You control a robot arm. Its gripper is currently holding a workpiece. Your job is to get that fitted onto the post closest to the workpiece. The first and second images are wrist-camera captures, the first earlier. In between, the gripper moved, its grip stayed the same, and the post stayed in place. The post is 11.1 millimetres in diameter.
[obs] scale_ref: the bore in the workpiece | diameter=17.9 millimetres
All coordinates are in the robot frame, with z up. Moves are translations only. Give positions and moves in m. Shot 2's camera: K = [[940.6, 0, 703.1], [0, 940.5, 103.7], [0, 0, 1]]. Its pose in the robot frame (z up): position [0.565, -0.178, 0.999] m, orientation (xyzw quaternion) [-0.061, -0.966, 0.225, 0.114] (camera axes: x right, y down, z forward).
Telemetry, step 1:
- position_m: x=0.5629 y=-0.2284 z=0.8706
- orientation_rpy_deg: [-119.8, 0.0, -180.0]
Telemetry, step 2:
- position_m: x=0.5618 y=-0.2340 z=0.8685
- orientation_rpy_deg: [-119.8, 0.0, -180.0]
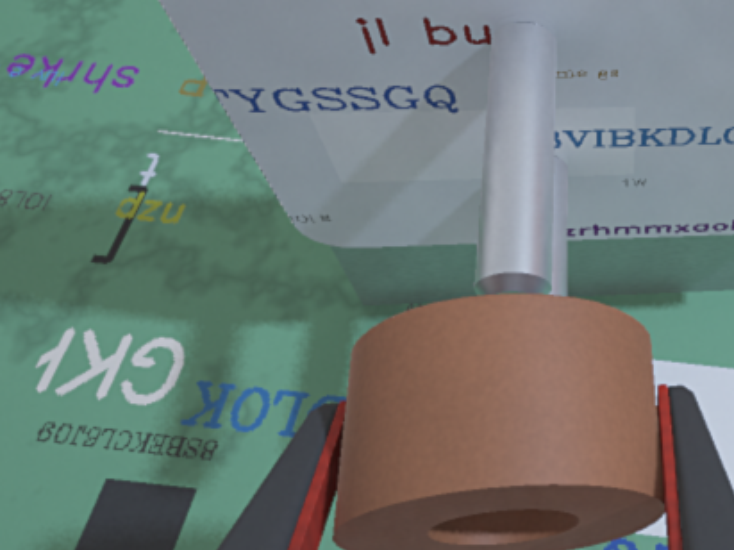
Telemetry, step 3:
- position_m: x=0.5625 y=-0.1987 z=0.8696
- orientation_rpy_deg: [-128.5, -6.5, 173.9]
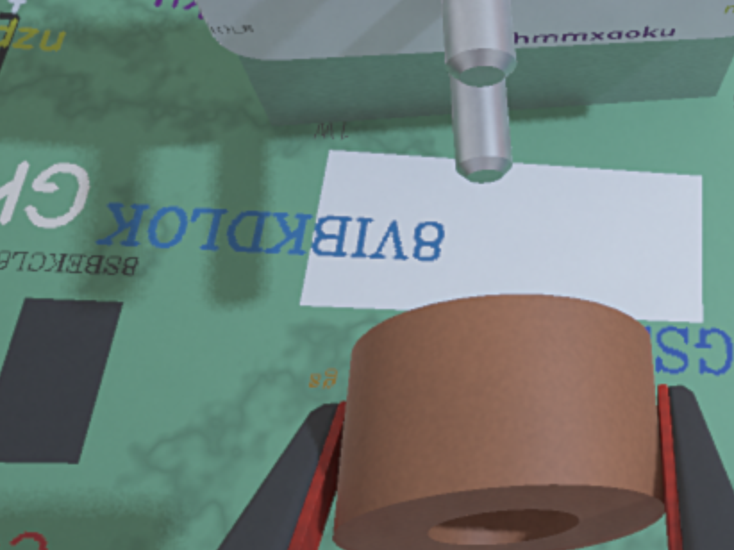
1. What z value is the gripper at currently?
0.8696
